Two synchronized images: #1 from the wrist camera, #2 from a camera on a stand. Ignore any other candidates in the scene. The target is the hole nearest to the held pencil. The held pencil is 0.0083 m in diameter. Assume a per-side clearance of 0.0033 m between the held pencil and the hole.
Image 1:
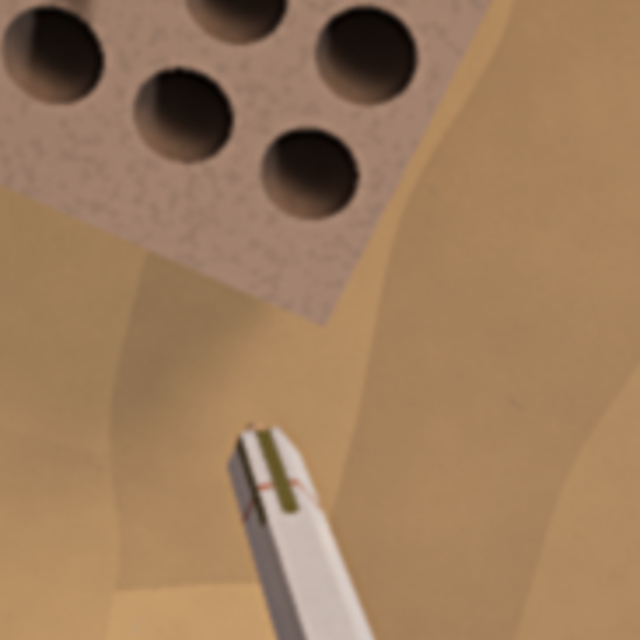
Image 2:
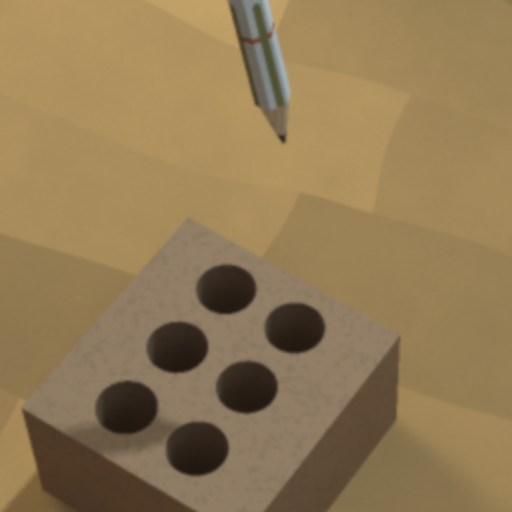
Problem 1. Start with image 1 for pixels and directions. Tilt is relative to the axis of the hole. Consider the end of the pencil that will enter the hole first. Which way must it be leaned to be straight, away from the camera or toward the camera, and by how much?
Toward the camera, 15°

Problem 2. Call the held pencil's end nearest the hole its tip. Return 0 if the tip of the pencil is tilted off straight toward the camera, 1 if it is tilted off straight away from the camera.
1

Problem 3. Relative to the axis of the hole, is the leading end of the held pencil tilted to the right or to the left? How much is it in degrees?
left, 10°

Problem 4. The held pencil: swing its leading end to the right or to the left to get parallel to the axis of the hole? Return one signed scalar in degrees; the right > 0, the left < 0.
10

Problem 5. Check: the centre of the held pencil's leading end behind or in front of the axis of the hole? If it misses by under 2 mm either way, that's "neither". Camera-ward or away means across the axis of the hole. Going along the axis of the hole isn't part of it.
neither
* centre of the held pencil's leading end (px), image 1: (251, 426)
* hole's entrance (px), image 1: (309, 174)
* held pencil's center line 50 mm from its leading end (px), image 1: (309, 597)
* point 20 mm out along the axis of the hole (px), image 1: (297, 232)
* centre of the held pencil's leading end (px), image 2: (283, 142)
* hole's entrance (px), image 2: (294, 327)
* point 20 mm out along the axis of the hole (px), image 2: (293, 282)
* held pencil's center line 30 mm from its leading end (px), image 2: (254, 27)
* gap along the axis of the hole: 74.3 mm
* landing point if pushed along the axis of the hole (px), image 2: (291, 329)
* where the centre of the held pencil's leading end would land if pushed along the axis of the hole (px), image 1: (305, 169)

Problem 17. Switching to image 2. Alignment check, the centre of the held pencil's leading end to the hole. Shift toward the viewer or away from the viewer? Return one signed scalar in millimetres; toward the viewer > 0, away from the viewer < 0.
-0.4
